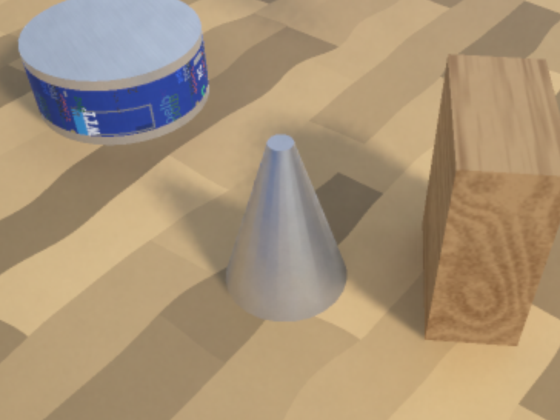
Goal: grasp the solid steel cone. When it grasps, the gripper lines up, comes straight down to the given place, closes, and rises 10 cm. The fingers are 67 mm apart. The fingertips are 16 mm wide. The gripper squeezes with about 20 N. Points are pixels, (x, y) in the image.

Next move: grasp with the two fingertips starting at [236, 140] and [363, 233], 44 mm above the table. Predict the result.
It's held firmly, and lifts cleanly.
